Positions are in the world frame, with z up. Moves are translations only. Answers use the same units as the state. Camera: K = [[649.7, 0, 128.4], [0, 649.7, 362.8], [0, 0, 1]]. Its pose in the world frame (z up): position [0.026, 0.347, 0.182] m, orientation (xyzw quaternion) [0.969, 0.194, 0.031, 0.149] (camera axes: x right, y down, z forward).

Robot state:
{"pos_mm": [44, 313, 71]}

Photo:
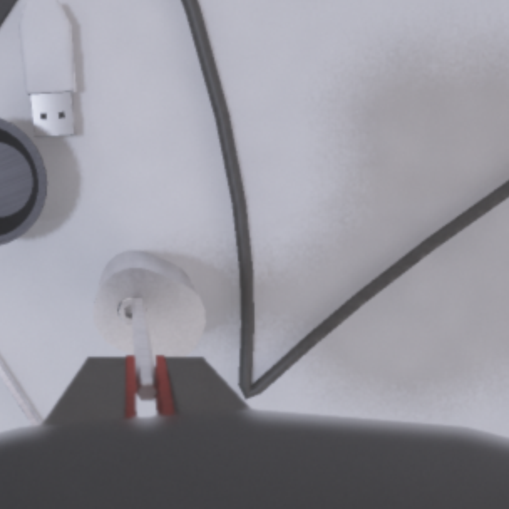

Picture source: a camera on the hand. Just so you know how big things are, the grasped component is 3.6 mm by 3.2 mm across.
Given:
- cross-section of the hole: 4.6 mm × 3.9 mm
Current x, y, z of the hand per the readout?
[44, 313, 71]
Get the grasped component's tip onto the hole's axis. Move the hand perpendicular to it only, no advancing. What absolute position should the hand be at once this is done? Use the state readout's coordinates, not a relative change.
[43, 310, 71]
